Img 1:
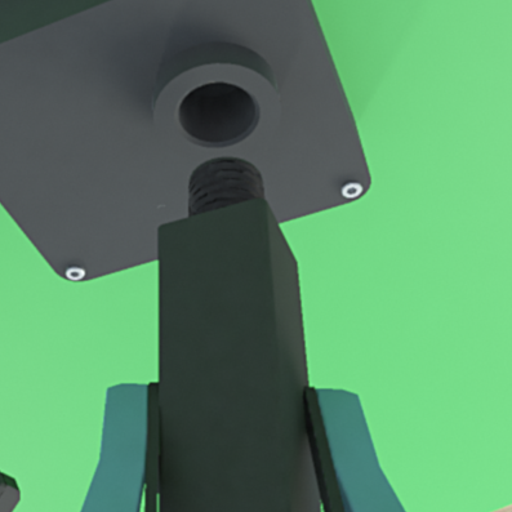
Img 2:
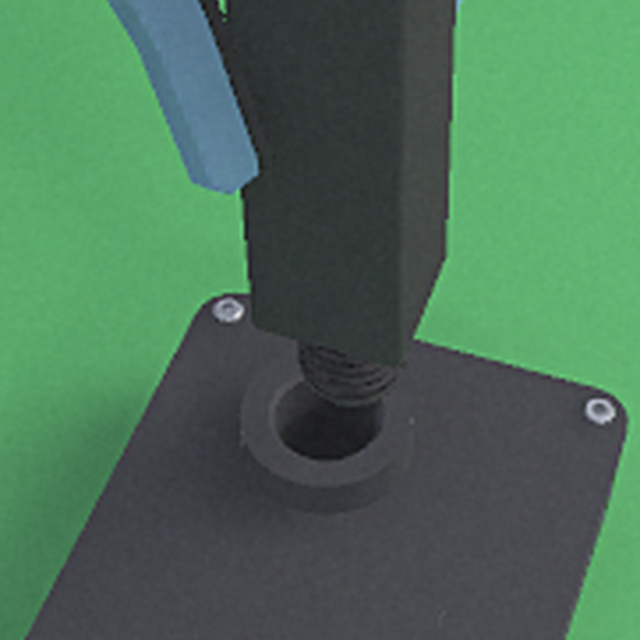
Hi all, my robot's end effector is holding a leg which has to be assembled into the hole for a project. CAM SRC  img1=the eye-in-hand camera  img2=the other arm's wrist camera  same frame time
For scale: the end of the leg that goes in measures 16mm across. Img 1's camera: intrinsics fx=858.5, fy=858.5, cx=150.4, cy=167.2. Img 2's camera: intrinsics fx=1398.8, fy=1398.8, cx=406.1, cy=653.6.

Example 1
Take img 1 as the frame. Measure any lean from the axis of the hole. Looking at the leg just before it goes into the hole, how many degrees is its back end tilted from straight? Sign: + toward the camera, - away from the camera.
-1.9°
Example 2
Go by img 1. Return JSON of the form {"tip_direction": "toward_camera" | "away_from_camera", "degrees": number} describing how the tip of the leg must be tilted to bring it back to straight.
{"tip_direction": "away_from_camera", "degrees": 1.9}
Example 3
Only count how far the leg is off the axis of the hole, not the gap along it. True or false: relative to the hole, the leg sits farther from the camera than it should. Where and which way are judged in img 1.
True
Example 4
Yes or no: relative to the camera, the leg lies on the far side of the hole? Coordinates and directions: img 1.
Yes
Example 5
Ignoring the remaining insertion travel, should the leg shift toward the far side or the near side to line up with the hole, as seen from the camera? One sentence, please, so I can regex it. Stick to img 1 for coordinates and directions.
It should shift toward the near side.
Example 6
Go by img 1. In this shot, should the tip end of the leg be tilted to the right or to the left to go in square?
It should be tilted to the left.
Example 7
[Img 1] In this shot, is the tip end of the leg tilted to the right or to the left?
It's tilted to the right.
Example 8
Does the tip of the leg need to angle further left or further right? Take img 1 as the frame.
Further left
